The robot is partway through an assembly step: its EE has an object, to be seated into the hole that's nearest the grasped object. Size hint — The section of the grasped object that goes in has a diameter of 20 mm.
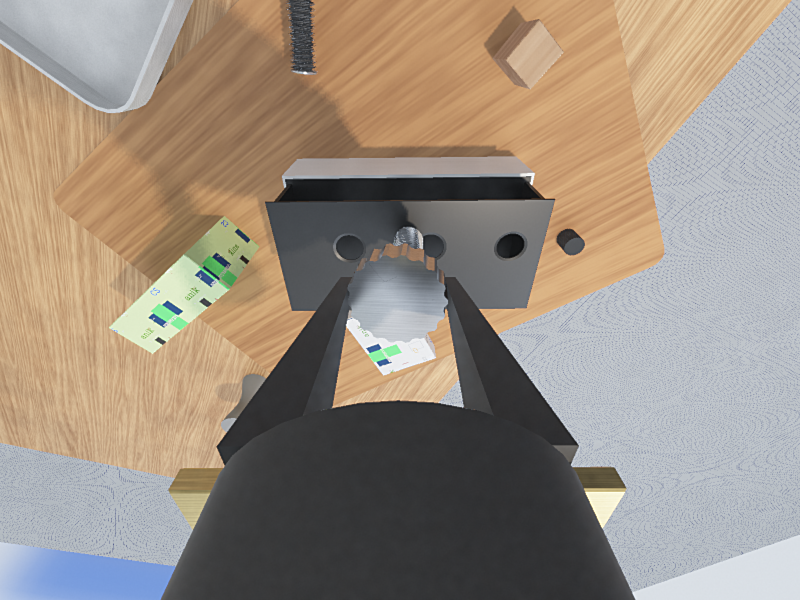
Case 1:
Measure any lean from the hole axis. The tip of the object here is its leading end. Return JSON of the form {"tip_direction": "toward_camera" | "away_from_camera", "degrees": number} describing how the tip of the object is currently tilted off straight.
{"tip_direction": "away_from_camera", "degrees": 7}

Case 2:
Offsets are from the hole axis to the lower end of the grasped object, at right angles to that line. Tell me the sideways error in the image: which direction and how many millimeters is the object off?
Left, 14.4 mm

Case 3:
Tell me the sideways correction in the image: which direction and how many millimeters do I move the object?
Right, 14.4 mm

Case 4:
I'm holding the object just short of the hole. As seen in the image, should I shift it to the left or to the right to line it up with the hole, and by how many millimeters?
To the right, 14.4 mm

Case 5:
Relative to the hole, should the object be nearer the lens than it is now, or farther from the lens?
Farther

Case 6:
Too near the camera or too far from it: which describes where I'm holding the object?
Too near the camera.

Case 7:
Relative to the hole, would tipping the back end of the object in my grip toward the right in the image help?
Yes
